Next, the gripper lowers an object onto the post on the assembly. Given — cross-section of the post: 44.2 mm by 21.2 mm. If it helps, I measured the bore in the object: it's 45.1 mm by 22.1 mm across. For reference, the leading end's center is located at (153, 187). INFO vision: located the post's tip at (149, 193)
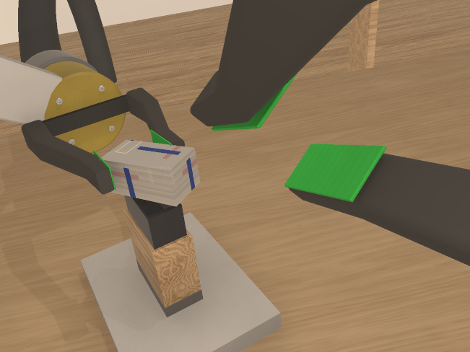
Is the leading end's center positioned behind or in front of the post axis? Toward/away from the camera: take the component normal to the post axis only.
In front
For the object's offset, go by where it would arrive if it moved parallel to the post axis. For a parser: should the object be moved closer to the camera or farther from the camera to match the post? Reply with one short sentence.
It should be moved farther from the camera.
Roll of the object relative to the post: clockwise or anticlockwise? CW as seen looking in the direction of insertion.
Anticlockwise
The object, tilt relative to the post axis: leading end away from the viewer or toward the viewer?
Toward
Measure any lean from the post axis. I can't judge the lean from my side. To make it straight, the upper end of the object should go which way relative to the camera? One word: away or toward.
toward
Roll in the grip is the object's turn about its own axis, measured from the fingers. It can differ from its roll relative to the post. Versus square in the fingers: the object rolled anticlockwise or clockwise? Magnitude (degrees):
Anticlockwise, 30 deg
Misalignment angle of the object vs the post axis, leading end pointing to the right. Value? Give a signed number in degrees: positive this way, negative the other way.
1
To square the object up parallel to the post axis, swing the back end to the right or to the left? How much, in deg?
Right, 1 deg
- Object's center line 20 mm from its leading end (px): (146, 157)
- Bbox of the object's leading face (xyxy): [107, 170, 200, 207]
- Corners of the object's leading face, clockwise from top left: (107, 192), (134, 170), (200, 182), (176, 207)
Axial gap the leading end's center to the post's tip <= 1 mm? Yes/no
No
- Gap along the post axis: 5.4 mm
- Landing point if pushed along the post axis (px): (155, 194)
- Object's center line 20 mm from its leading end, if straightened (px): (147, 158)
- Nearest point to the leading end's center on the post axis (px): (148, 185)
